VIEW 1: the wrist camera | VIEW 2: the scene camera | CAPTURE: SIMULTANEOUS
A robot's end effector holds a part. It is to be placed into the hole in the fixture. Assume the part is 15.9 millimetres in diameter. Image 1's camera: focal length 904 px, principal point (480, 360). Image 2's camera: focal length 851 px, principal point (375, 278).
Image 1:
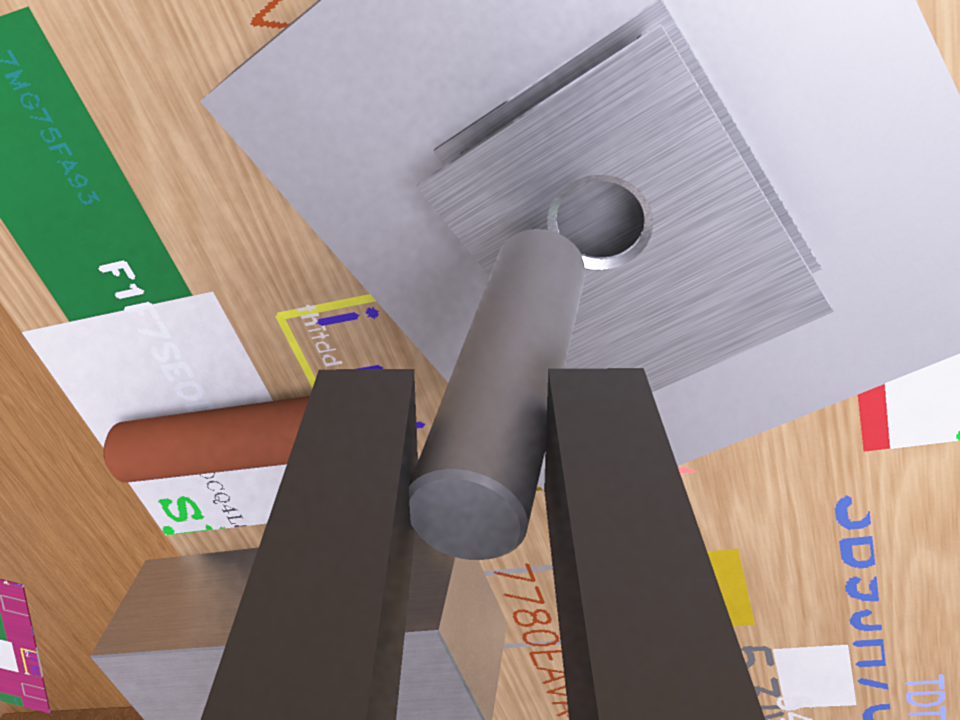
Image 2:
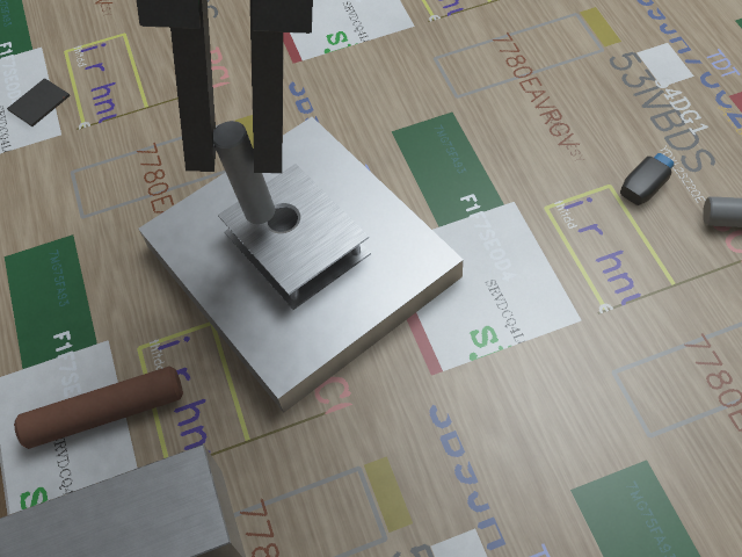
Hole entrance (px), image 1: (599, 223)
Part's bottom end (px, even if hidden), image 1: (541, 266)
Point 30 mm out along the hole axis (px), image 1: (590, 313)
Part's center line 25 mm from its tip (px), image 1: (516, 348)
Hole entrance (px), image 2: (282, 218)
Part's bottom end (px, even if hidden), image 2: (260, 212)
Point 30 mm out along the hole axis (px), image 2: (273, 183)
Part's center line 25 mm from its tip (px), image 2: (248, 182)
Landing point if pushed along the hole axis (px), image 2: (263, 224)
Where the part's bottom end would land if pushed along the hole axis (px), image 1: (547, 235)

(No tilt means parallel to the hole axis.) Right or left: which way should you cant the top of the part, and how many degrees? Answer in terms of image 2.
Right, 3 degrees

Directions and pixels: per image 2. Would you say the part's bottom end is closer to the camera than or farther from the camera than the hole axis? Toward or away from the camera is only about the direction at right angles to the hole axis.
Closer

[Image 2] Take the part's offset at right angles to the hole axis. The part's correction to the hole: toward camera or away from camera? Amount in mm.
Away from camera, 1.0 mm.

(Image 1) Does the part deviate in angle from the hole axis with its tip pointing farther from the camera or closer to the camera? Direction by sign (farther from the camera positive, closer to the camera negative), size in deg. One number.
-1
